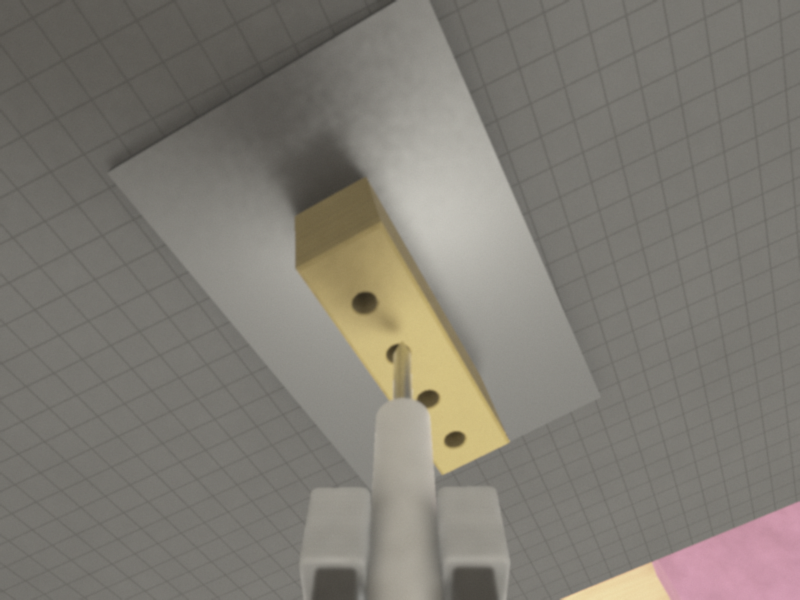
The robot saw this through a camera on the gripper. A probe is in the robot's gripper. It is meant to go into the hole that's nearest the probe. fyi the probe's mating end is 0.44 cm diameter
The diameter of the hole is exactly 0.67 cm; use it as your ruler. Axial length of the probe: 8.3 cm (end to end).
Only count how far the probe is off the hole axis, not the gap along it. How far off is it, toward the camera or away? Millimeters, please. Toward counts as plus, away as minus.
+6.1 mm

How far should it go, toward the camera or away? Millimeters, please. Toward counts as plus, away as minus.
-6.1 mm

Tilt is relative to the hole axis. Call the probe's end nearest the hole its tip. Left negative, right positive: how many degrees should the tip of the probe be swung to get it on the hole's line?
-8°

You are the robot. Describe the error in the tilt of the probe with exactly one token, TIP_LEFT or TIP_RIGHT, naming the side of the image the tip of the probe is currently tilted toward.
TIP_RIGHT

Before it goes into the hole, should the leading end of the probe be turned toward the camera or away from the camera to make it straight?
toward

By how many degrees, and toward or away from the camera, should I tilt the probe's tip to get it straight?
4 degrees, toward the camera.

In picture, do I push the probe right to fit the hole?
No
